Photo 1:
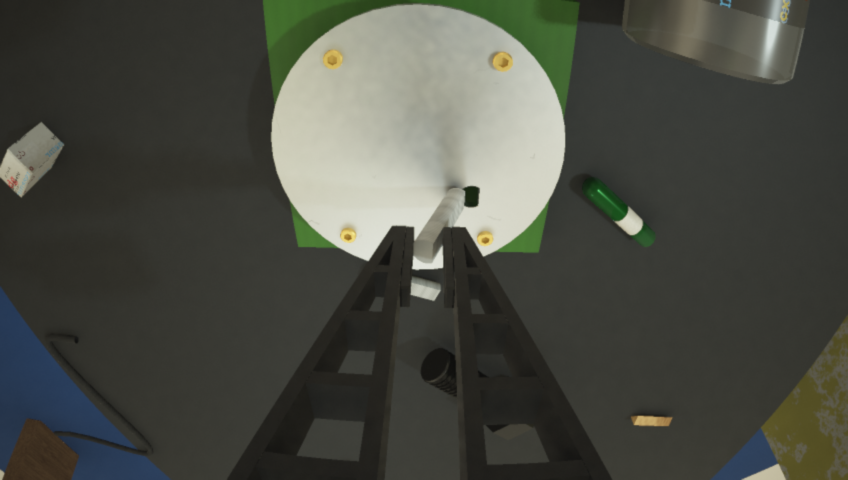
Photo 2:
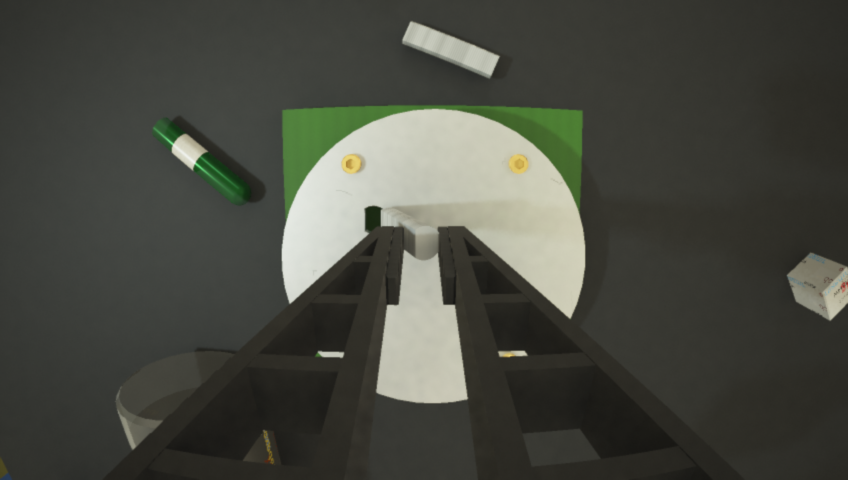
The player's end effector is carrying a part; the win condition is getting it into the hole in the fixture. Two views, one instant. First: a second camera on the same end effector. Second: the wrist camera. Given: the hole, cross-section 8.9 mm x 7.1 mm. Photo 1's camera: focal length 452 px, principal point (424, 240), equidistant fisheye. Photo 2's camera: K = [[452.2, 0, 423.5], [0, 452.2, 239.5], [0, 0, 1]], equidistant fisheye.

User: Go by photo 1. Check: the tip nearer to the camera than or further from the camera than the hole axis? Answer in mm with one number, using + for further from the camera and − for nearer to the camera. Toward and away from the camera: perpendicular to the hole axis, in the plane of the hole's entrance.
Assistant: -0.8
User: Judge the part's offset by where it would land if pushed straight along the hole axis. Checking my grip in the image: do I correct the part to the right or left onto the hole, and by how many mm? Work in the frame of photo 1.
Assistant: Right, 4.8 mm
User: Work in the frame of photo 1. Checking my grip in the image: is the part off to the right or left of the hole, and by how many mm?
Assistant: Left, 4.8 mm
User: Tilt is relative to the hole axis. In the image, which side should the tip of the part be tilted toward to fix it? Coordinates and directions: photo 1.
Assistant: Left
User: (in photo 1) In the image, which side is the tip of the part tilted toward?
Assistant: Right
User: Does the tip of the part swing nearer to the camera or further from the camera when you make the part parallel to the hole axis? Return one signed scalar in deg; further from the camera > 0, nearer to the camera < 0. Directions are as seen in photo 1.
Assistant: -3.6
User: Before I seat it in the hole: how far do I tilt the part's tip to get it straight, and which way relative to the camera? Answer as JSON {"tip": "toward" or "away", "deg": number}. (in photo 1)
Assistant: {"tip": "toward", "deg": 3.6}
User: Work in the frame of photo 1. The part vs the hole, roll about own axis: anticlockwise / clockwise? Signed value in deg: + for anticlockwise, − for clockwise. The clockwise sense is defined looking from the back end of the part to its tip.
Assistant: 0.0
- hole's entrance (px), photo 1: (471, 197)
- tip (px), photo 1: (457, 198)
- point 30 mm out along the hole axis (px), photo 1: (477, 251)
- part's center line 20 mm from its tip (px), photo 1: (438, 230)
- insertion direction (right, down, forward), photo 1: [0.02, -0.61, 0.79]
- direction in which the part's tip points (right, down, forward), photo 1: [0.36, -0.55, 0.75]
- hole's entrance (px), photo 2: (373, 220)
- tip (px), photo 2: (388, 221)
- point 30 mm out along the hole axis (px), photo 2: (360, 240)
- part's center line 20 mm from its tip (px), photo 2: (409, 233)
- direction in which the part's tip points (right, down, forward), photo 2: [-0.34, -0.20, 0.92]
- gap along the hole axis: 1.6 mm
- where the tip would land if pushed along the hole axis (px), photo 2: (389, 220)
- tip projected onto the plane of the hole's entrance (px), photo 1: (457, 196)
